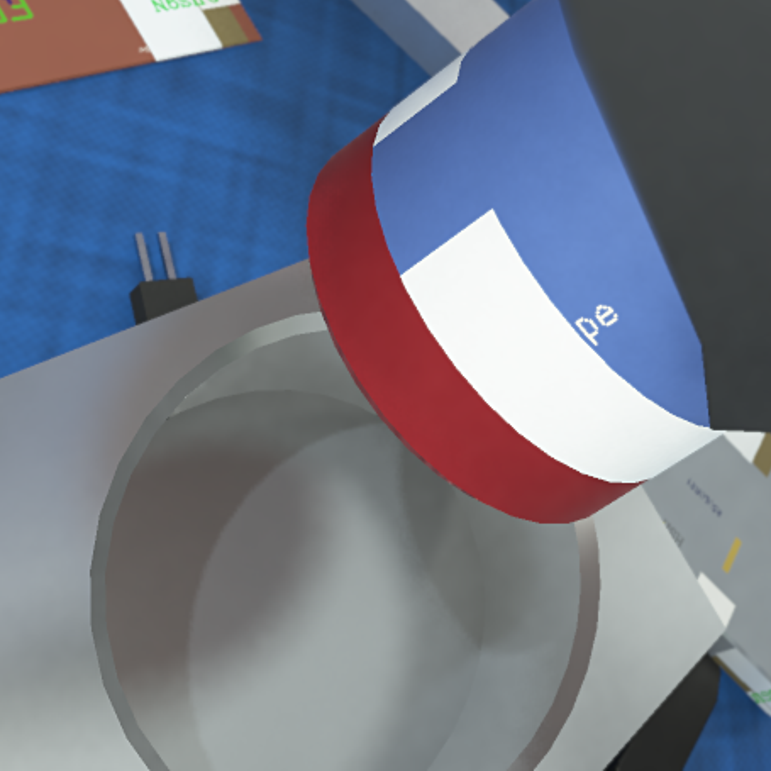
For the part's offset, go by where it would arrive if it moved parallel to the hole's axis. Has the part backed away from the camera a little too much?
Yes

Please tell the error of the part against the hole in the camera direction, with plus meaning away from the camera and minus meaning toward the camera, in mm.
+10.6 mm

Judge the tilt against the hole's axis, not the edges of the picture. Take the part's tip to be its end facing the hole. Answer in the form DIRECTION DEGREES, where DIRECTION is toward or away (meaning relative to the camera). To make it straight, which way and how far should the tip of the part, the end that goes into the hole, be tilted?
away 21

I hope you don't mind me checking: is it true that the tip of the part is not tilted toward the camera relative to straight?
No

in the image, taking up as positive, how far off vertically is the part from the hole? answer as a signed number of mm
+18.3 mm

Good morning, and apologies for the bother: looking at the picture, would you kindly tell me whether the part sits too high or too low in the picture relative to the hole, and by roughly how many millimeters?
Too high, by 18.3 mm

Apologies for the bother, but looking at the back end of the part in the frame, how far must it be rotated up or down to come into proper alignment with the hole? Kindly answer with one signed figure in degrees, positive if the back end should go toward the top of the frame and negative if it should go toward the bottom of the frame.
-3°

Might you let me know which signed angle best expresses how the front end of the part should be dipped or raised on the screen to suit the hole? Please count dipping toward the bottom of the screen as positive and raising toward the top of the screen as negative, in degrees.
-3°

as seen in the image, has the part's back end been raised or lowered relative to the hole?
it's been raised.
